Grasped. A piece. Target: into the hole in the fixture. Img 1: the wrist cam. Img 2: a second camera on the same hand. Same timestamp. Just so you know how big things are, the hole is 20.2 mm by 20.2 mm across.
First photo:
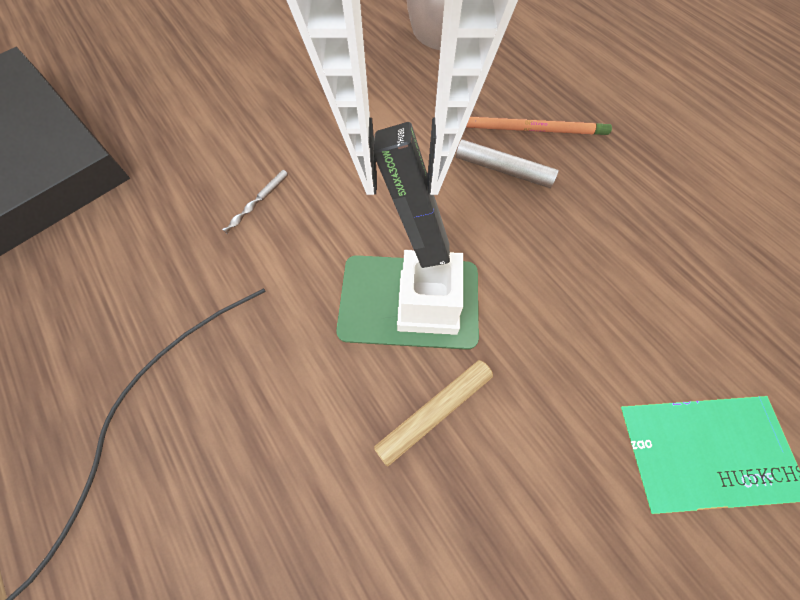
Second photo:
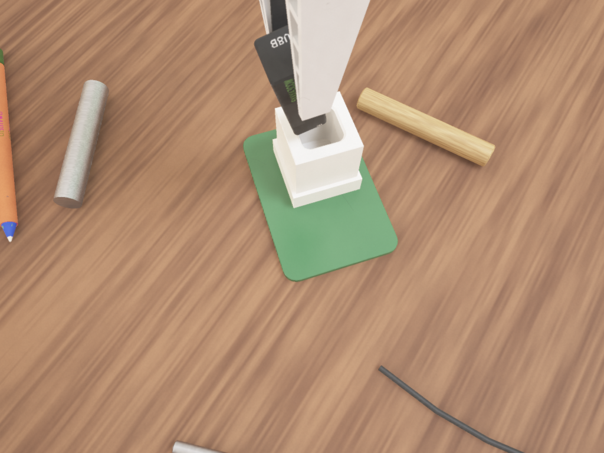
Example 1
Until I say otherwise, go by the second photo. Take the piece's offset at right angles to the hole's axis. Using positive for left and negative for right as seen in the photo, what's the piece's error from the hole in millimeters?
+6.3 mm
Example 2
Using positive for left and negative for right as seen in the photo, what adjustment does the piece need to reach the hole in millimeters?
-6.3 mm
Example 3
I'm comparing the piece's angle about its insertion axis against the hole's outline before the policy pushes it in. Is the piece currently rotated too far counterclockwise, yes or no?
Yes.
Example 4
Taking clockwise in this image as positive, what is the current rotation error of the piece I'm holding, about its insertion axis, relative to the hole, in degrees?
-4°
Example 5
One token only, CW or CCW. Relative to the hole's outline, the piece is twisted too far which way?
CCW
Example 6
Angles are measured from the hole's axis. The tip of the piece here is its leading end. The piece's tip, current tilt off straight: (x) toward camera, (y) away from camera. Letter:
y
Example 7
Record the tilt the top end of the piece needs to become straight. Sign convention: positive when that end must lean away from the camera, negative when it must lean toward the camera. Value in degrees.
22°
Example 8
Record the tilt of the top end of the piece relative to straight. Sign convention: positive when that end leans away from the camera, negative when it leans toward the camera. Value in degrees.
-22°
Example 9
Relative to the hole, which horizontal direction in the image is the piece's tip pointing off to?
Right
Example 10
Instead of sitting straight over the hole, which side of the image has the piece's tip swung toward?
Right
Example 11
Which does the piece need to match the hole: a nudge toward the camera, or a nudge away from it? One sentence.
It needs a nudge away from the camera.
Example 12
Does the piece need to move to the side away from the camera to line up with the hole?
Yes
